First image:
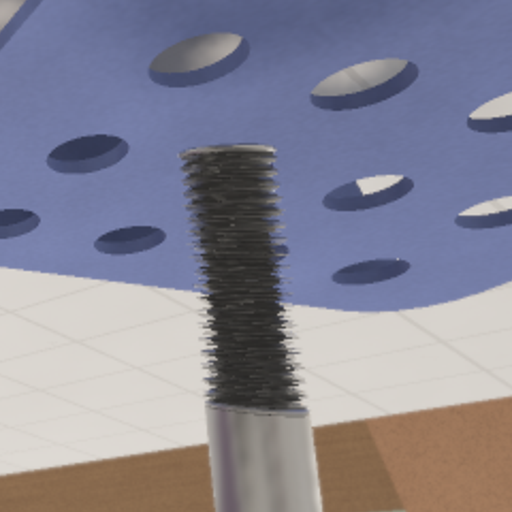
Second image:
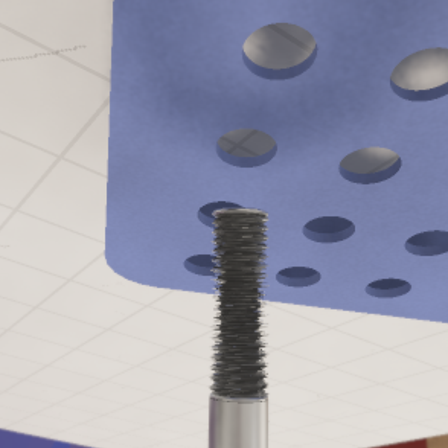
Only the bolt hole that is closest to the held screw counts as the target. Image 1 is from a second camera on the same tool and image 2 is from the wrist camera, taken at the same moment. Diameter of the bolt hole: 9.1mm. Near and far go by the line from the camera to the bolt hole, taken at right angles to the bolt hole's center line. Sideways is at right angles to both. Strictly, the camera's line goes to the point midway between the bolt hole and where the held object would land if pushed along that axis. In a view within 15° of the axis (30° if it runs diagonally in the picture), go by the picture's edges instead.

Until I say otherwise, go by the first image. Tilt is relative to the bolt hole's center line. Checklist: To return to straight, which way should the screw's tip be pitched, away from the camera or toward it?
The tip should be pitched 20.0° away from the camera.
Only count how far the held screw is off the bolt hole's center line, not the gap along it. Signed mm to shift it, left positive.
-0.8 mm
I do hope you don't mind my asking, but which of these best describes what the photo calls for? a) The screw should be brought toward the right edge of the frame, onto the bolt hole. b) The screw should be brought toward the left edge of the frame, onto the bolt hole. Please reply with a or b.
a
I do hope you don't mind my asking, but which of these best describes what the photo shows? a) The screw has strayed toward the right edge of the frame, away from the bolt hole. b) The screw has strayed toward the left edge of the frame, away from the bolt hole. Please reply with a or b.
b
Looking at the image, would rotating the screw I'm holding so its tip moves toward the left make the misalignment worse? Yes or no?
No
